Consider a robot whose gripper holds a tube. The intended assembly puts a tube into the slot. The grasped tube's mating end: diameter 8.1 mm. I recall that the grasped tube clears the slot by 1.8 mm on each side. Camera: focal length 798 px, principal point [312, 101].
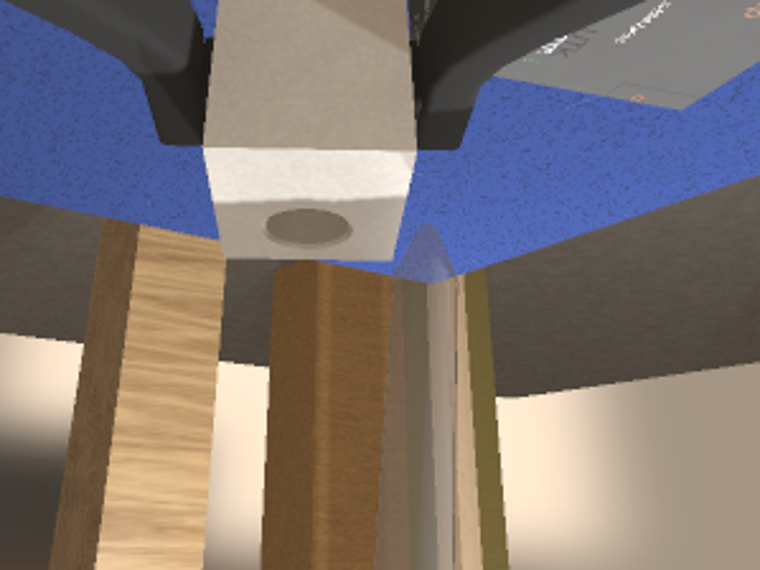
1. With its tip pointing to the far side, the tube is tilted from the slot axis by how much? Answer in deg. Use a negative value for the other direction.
0

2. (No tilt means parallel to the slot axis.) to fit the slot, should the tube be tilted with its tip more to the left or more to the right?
left

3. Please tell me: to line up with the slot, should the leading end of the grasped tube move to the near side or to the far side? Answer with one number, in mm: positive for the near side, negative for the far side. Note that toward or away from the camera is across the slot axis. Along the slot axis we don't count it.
-6

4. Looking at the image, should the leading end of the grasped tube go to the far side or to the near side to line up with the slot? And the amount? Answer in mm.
far side, 6 mm
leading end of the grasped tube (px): [427, 227]
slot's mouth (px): [307, 229]
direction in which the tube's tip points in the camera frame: [0.12, -0.82, 0.56]
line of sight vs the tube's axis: 64 degrees
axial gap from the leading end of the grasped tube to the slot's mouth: 3 mm
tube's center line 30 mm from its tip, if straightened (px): [446, 479]
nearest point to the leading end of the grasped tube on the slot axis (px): [306, 249]
